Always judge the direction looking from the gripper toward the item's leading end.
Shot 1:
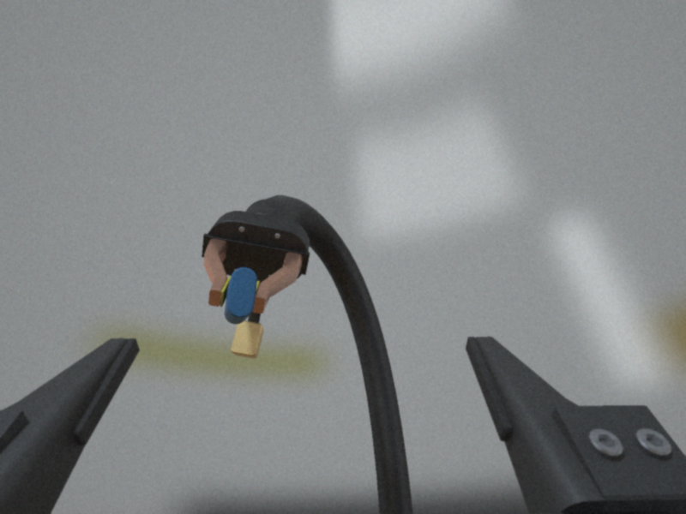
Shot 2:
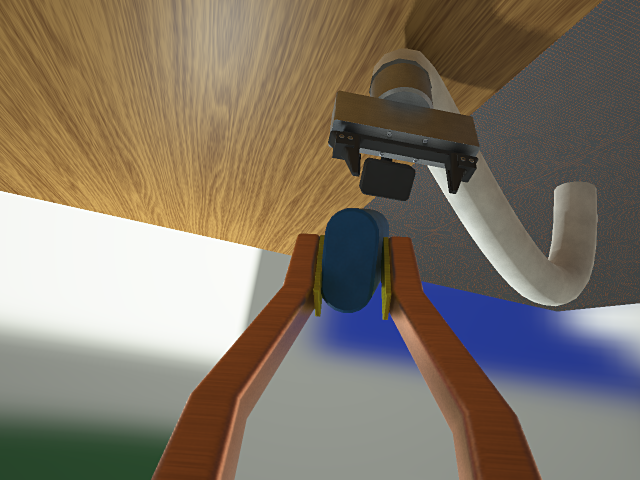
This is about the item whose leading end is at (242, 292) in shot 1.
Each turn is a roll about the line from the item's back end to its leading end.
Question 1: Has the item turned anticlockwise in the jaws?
no

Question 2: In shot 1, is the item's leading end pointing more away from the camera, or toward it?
toward
